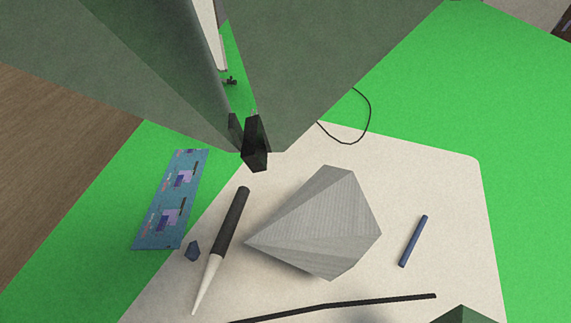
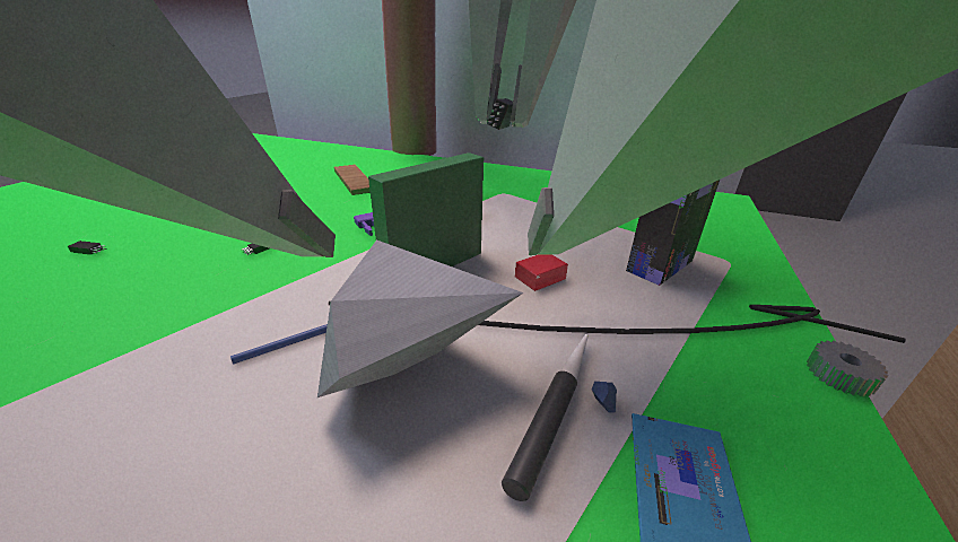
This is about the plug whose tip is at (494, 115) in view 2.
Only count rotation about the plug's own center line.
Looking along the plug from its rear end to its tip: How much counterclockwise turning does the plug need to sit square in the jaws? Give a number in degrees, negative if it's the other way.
-18.7
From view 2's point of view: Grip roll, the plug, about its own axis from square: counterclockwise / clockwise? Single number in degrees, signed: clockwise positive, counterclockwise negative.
18.7
